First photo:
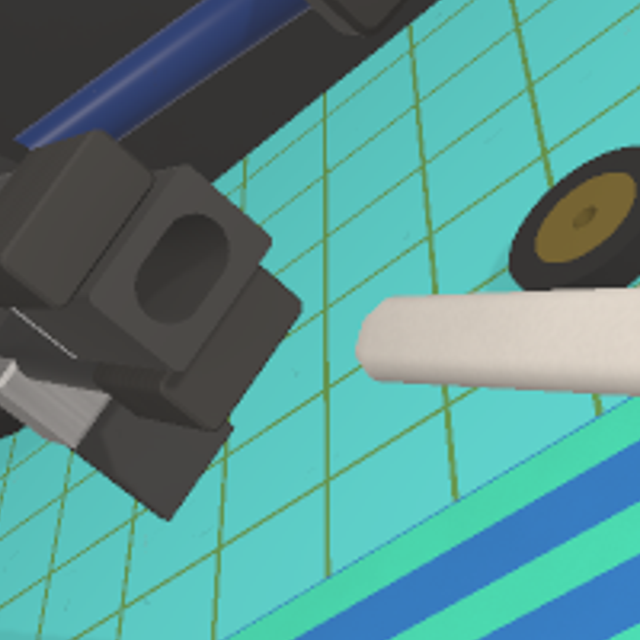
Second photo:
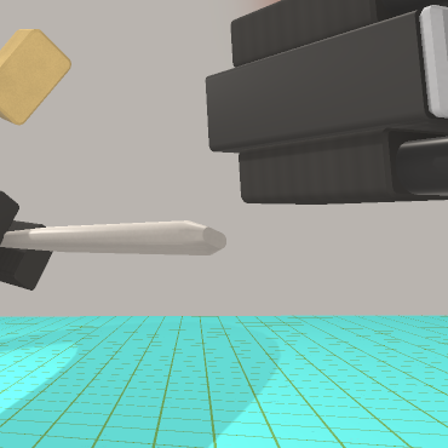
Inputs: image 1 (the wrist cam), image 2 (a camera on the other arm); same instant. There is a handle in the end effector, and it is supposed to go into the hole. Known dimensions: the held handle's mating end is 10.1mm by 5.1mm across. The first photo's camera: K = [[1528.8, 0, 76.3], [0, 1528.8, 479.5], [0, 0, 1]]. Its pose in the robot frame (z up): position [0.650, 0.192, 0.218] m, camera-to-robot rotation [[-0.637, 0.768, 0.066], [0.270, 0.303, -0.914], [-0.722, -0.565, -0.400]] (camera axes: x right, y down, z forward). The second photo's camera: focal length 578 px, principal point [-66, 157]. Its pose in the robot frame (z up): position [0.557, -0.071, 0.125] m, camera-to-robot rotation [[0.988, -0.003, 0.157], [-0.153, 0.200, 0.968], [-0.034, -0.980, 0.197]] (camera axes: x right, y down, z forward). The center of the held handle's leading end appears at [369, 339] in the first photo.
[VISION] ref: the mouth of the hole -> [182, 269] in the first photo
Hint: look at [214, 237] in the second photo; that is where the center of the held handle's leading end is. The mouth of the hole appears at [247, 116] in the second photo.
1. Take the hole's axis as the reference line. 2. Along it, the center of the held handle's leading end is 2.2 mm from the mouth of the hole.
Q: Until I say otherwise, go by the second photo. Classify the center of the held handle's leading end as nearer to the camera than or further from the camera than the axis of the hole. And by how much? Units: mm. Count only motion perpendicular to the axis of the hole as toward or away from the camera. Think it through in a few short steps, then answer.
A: The second photo: leading end at [214, 237], hole at [247, 116]
The first photo: leading end at [369, 339], hole at [182, 269]
Let g be the gap along the axis, d the offset away from the second photo's camera, and s the offset downward in the second photo
s ≈ 22.5 mm
In the second photo it looks 9.9 mm out along the axis: 0.75 g - 0.66 d + 0.08 s = 9.9
In the first photo it looks 9.2 mm across the axis (down is positive): 0.7 d + 0.72 s = 9.2
Solving: g = 2.0 mm, d = -10.0 mm
=> 10.0 mm nearer

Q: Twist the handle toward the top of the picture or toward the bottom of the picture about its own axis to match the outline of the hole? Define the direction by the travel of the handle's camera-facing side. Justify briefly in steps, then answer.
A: Across its leading end, its midline runs from [213, 245] to [216, 230]
Matched to the hole, that would run from [215, 246] to [214, 229]
So it's rolled about 20° toward the top of the picture
=> down

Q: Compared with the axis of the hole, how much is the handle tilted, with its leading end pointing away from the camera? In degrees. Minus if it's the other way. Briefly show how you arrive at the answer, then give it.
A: Leading end at [214, 237]
50 mm back along its center line: [62, 239]
If it were straight, that would be at [70, 234]
The difference has a component of 8.3 px nearer to the camera
At about 3.24 px/mm, that's 8.3 / 3.24 = 2.6 mm
Its rear end leans asin(2.6 / 50) = 3° that way, so its leading end points further from the camera
=> 3

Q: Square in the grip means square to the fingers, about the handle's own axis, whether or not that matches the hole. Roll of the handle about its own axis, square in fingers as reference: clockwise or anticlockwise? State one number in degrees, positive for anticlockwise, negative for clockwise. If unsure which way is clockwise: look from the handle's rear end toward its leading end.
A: -12
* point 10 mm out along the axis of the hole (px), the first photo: [217, 267]
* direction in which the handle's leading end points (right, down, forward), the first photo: [-0.36, -0.09, 0.93]
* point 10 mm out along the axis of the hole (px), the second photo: [207, 124]
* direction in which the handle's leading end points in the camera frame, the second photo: [0.37, -0.14, -0.92]
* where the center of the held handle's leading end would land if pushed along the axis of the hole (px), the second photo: [223, 238]
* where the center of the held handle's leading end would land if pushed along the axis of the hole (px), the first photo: [360, 338]

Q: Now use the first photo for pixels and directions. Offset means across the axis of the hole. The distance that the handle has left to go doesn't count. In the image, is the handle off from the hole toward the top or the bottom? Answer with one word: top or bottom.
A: bottom

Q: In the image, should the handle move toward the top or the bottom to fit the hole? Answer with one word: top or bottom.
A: top
